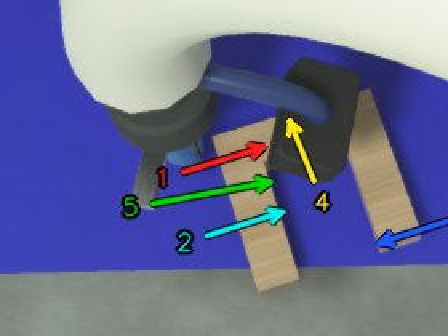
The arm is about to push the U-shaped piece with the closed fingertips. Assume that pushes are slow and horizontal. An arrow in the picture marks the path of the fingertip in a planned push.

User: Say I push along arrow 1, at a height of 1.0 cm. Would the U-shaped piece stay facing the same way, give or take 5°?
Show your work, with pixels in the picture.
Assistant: The push goes from (183, 172) to (263, 147).
In the picture, it goes mostly right.
The center of mass is at (311, 177).
The push's line passes above the center of mass.
Pushing right, above the center of mass, turns it clockwise.
Answer: No
